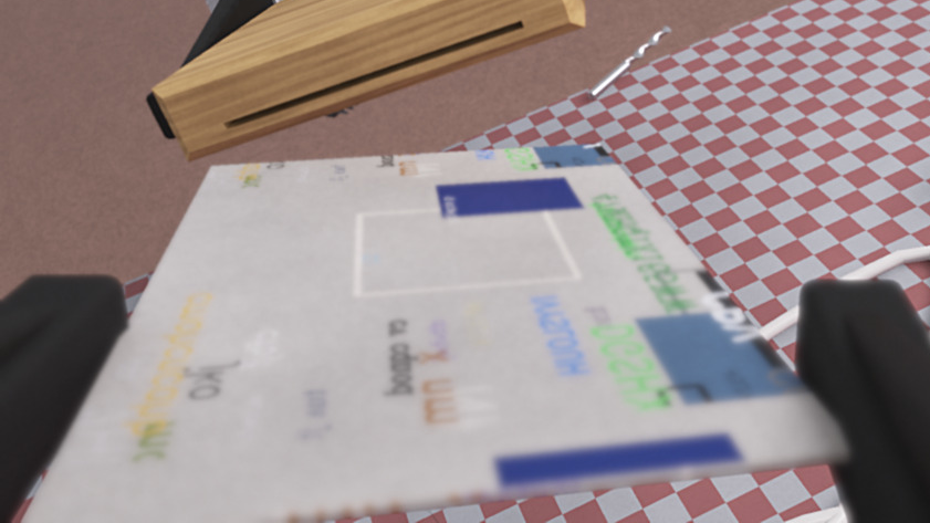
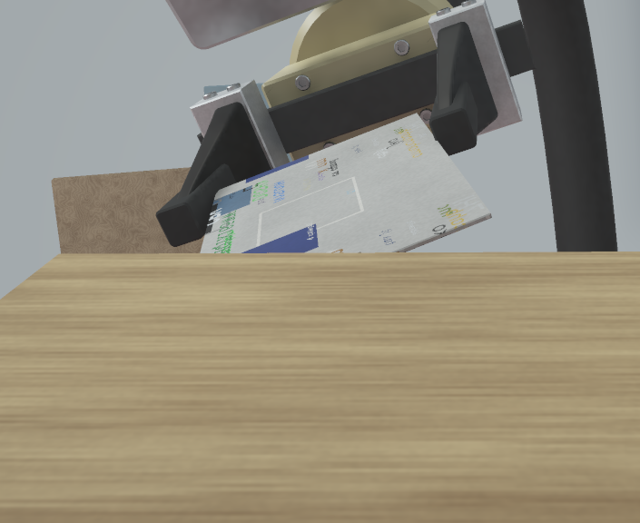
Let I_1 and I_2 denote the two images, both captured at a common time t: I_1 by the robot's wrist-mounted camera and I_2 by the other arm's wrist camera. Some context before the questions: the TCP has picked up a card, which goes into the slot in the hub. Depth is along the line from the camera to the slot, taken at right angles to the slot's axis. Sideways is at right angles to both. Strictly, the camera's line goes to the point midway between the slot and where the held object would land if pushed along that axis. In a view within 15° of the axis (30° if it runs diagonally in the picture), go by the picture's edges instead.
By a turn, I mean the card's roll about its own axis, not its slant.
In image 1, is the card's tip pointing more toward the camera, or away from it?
Away
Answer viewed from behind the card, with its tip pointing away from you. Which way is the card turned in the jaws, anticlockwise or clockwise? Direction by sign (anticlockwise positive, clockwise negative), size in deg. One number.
0
